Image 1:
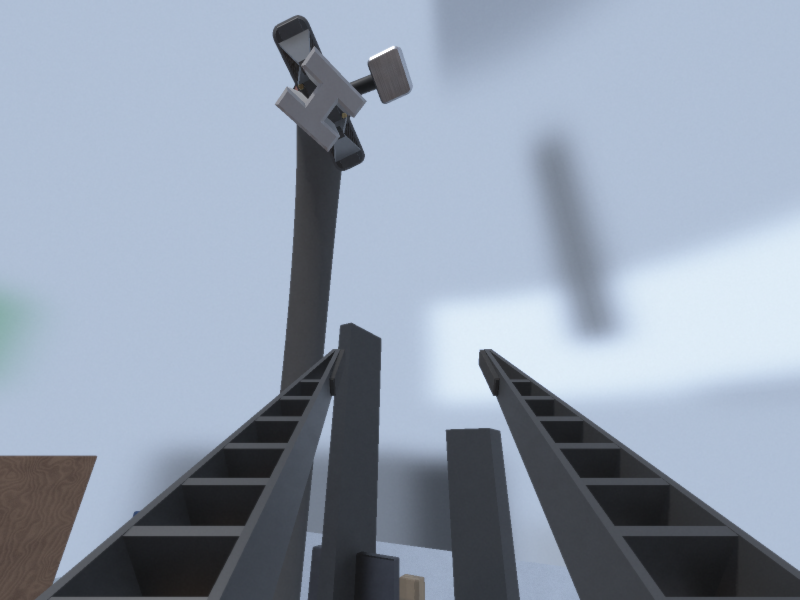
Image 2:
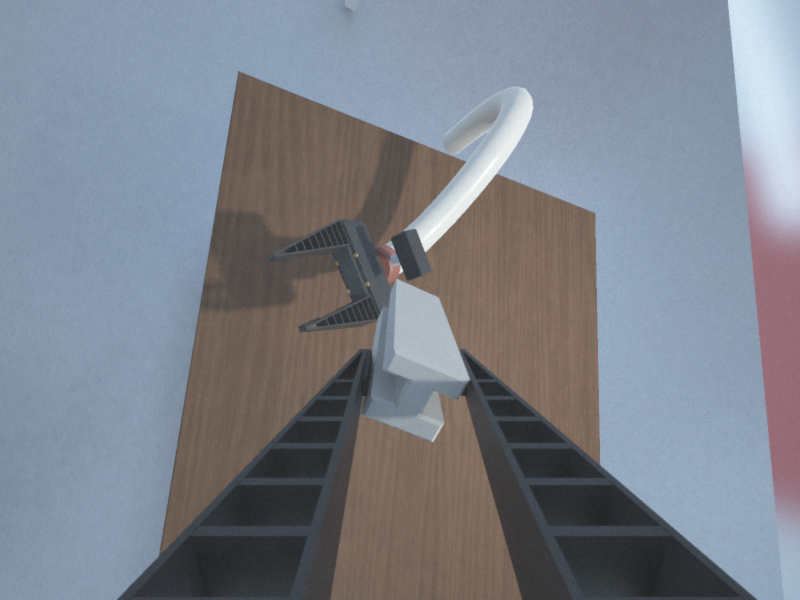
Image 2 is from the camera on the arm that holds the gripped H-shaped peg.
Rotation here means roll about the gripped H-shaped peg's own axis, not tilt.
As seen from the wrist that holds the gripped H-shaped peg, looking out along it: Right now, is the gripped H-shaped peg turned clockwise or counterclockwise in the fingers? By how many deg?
clockwise, 25 degrees
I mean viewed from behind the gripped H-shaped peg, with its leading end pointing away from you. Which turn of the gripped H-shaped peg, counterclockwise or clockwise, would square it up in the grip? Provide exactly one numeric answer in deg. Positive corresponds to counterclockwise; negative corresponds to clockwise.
+25
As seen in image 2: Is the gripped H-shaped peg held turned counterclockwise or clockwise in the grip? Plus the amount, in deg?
clockwise, 25 degrees
